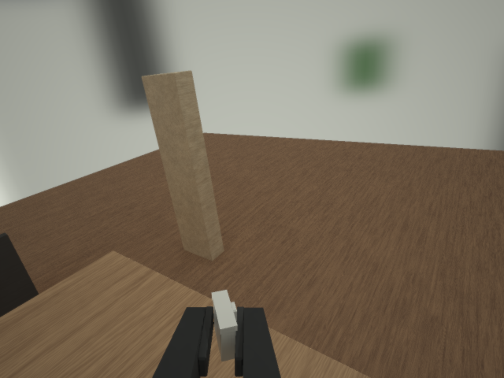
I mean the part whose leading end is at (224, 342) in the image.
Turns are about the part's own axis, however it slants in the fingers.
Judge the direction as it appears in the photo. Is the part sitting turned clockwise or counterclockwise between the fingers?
Counterclockwise
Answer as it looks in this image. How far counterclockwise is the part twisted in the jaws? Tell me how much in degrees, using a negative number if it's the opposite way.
16
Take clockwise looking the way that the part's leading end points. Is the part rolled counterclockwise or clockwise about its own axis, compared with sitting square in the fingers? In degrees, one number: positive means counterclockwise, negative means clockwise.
16
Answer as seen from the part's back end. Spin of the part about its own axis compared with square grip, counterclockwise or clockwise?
Counterclockwise
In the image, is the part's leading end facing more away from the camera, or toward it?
Away
